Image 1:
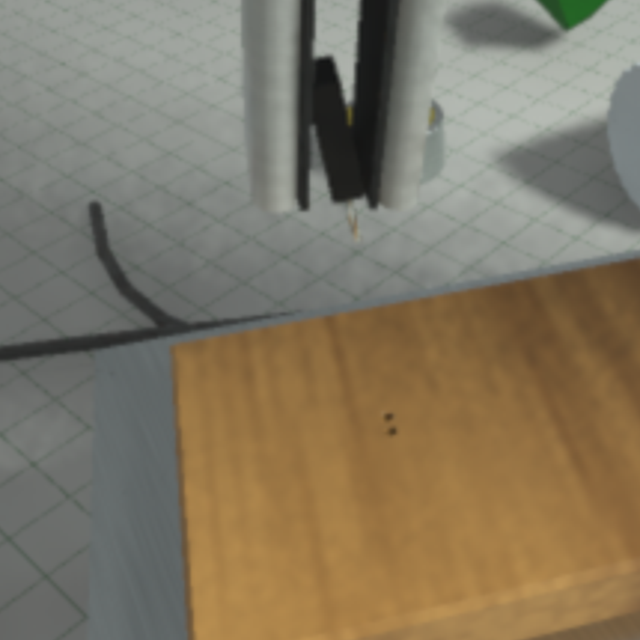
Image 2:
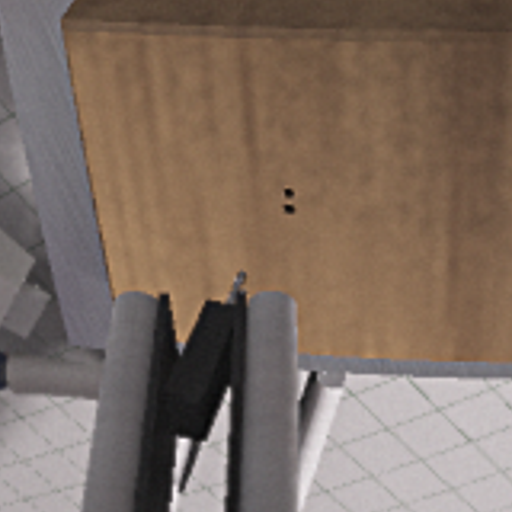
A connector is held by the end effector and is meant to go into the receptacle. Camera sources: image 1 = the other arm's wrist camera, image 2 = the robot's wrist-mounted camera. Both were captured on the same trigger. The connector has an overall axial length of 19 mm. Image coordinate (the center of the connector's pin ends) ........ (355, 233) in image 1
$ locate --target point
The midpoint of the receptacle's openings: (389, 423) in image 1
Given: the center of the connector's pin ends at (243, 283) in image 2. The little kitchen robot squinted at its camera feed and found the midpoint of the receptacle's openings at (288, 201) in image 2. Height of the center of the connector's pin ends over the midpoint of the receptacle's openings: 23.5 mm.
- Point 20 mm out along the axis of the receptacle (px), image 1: (373, 297)
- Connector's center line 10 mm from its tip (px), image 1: (337, 153)
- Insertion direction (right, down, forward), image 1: [0.03, 0.70, 0.72]
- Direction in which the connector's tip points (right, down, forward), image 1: [0.10, 0.69, 0.72]
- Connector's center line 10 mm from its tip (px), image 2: (214, 350)
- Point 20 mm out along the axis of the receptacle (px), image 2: (257, 312)
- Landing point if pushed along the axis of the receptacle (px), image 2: (282, 152)
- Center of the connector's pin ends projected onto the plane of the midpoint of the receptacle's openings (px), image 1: (375, 384)
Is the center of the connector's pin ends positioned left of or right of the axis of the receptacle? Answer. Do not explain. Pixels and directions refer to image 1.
Left
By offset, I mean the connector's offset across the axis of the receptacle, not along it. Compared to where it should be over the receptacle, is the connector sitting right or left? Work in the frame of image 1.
left
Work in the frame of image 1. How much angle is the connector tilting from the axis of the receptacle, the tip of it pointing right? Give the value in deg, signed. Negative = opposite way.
4
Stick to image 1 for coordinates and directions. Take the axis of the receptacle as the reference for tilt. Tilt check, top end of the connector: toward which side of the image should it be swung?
Right
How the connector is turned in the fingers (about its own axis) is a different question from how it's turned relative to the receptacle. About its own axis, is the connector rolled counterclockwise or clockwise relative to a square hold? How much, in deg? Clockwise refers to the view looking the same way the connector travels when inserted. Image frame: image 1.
Unclear from this view: probably between 16° clockwise and 18° counterclockwise. I'd look again from closer, or from another side.
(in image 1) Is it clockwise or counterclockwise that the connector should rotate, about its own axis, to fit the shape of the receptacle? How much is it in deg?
Can't tell exactly from this view: probably between 3° clockwise and 31° counterclockwise. I'd look again from closer, or from another side.
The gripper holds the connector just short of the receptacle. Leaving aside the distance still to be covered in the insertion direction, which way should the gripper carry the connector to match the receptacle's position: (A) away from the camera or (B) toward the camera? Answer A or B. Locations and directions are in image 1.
B
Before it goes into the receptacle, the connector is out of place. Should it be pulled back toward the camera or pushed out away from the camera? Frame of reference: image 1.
Pulled back
